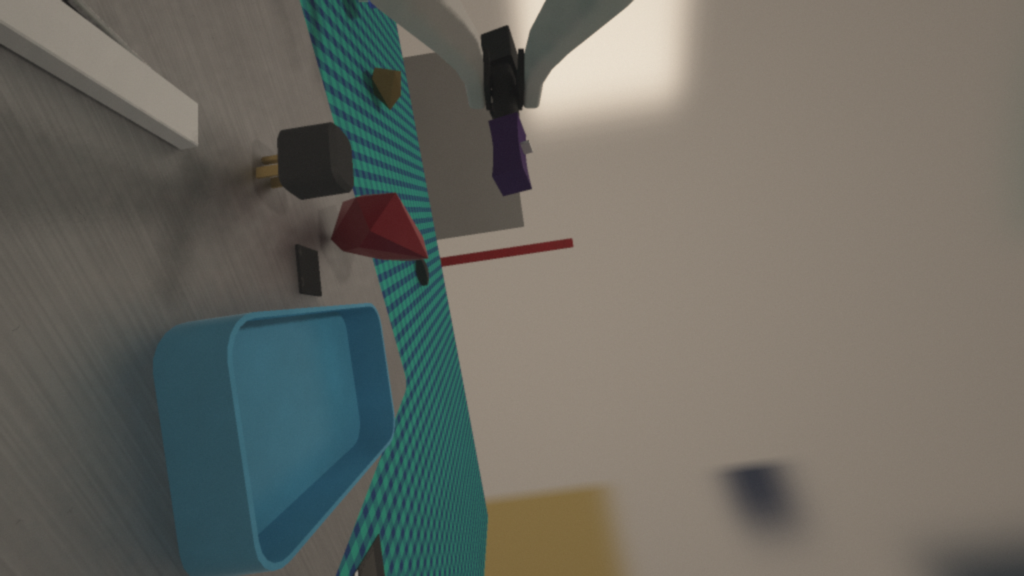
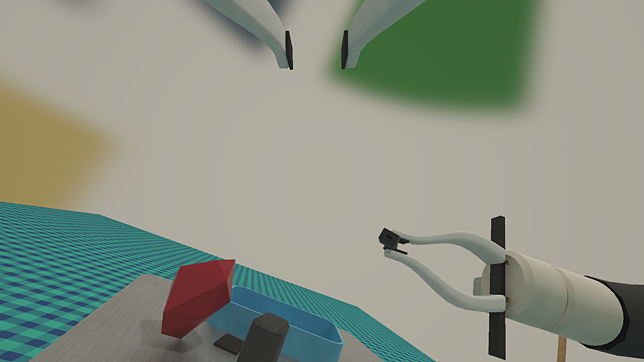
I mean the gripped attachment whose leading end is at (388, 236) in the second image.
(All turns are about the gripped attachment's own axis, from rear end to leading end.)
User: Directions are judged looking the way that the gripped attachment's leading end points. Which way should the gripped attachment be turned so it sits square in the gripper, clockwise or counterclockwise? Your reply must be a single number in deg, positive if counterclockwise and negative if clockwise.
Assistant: -18
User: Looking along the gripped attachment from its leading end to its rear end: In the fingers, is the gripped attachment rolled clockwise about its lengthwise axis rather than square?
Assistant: yes
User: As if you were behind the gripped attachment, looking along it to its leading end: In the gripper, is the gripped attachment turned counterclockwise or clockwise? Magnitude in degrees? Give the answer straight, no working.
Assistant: counterclockwise, 18°
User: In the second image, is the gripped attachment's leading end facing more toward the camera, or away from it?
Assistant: toward
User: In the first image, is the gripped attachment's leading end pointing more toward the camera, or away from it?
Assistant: away
